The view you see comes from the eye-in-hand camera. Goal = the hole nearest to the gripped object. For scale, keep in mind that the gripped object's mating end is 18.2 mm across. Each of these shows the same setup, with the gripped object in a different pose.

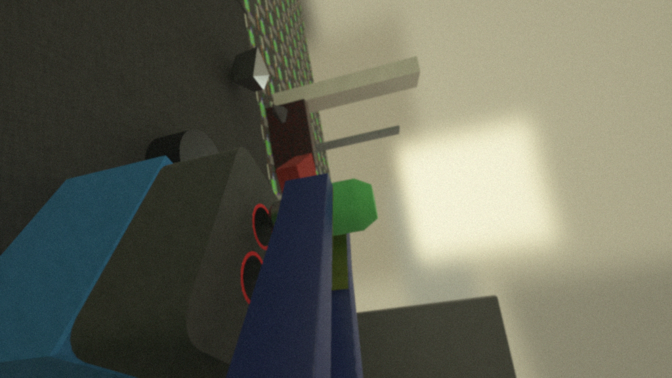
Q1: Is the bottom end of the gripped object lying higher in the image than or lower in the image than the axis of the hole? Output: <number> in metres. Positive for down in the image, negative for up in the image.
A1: -0.002
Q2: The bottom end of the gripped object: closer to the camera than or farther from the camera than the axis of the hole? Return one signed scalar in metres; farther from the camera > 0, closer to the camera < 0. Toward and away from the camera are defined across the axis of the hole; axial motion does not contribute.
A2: 0.002

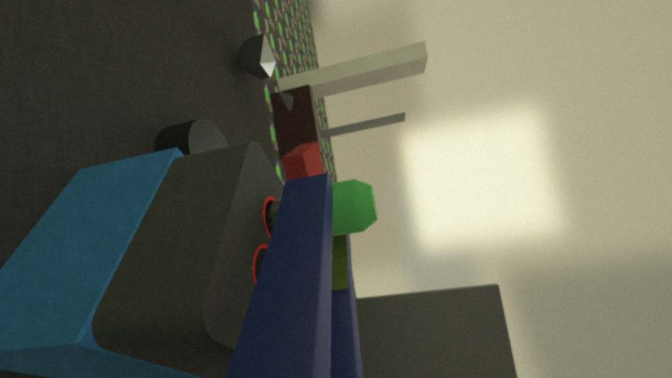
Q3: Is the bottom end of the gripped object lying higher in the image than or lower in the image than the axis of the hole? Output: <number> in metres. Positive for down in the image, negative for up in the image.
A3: 0.000
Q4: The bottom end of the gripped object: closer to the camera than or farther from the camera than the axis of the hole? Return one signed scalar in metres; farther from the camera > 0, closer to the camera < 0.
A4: 0.000

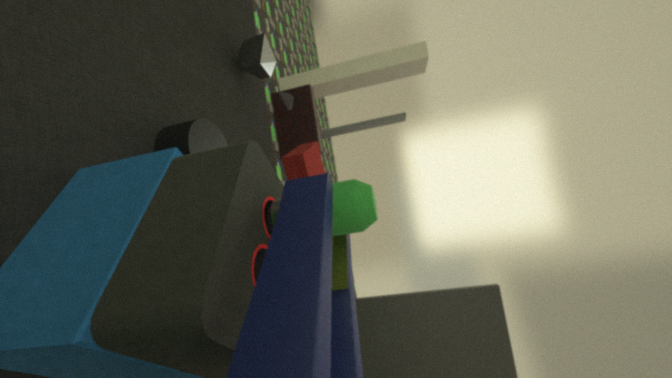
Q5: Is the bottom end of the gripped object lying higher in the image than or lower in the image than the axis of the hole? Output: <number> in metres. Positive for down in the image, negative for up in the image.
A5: 0.000
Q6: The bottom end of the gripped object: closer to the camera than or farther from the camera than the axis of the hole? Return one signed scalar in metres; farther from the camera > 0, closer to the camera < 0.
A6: 0.000

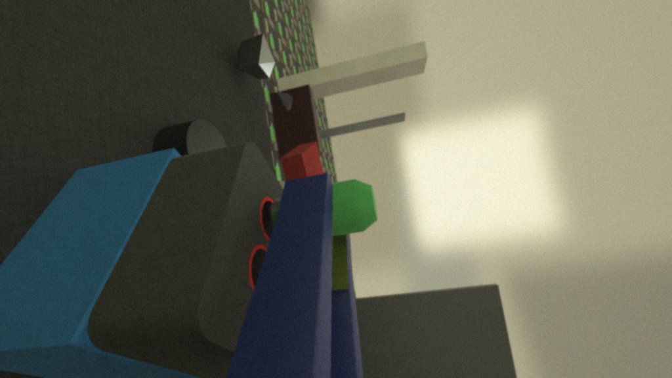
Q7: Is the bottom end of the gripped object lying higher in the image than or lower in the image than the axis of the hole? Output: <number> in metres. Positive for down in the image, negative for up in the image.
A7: 0.000
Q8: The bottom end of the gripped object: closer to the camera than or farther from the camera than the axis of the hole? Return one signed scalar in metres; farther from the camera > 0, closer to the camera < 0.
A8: 0.000

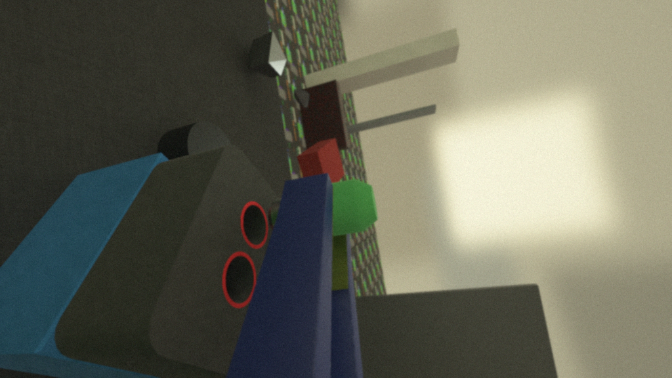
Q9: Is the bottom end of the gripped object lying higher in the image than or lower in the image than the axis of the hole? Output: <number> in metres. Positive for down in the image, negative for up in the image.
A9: -0.001
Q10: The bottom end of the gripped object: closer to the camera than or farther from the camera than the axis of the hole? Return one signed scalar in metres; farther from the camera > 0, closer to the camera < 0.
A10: 0.006
